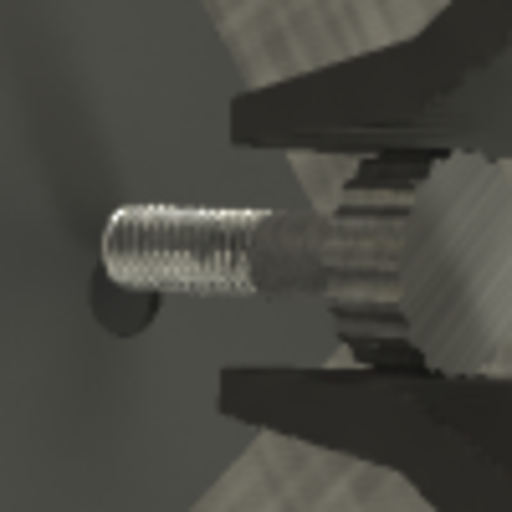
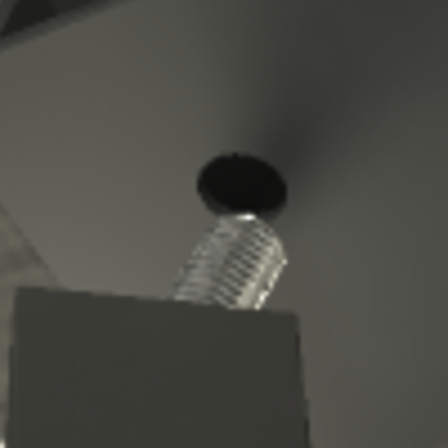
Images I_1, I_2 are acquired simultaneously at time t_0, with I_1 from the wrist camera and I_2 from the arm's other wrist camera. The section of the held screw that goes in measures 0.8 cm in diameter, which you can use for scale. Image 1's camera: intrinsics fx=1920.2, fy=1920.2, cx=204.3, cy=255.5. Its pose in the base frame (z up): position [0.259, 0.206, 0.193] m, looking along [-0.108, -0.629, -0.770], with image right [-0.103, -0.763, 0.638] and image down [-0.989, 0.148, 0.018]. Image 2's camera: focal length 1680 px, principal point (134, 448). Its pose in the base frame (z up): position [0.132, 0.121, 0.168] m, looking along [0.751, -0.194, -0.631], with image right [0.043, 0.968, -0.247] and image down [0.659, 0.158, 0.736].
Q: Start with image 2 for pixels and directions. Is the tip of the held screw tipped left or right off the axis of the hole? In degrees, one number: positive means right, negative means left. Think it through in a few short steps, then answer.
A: Tip at (247, 245)
10 mm back along its center line: (208, 309)
If it were straight, that would be at (225, 316)
The difference has a component of 18.5 px left
At about 10.81 px/mm, that's 18.5 / 10.81 = 1.7 mm
Its back end leans asin(1.7 / 10) = 10° that way, so its tip points right
Final answer: 10
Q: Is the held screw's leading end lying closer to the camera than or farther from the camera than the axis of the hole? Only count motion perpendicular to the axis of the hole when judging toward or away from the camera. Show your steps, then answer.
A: Image 2: tip at (247, 245), hole at (242, 190)
Image 1: tip at (128, 247), hole at (126, 291)
Let g be the gap along the axis, d the offset away from image 2's camera, and s the offset to the right in image 2
s ≈ 2.1 mm
In image 2 it looks 4.8 mm out along the axis: 0.66 g + 0.75 d - 0.01 s = 4.8
In image 1 it looks -4.2 mm across the axis (down is positive): -1.0 d - 0.02 s = -4.2
Solving: g = 2.6 mm, d = 4.2 mm
Final answer: Farther
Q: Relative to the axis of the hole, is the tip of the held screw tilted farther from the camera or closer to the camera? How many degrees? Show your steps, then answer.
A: Tip at (247, 245)
10 mm back along its center line: (208, 309)
If it were straight, that would be at (225, 316)
The difference has a component of 0.8 px closer to the camera
At about 7.58 px/mm, that's 0.8 / 7.58 = 0.1 mm
Its back end leans asin(0.1 / 10) = 1° that way, so its tip points farther from the camera
Final answer: Farther, 1 deg
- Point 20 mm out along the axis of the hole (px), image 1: (264, 298)
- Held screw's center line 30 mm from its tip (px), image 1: (389, 260)
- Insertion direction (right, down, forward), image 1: [-0.64, -0.02, 0.77]
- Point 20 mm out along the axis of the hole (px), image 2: (195, 335)
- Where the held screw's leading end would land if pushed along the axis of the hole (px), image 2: (253, 227)
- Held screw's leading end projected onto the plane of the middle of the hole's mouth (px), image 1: (112, 246)
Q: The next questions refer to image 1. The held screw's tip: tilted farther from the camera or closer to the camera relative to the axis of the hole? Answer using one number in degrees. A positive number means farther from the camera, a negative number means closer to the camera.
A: -10
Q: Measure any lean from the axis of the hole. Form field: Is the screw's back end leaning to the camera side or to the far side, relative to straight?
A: The back end leans 10° to the far side.
